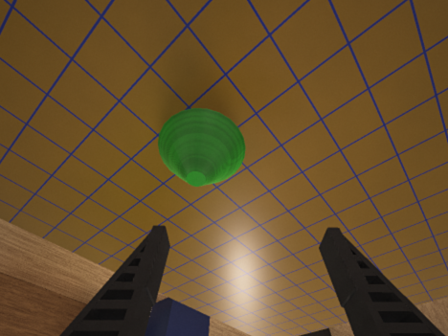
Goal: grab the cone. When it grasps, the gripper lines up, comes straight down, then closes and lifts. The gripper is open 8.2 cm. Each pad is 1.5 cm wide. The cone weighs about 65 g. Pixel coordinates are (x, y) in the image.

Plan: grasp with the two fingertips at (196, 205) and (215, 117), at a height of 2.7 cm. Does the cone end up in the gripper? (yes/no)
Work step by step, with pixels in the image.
Way in: clear.
The fingers overlap it by 1.3 cm from their tips.
They meet a corner or a slope.
That's too steep for friction to hold.
Answer: no
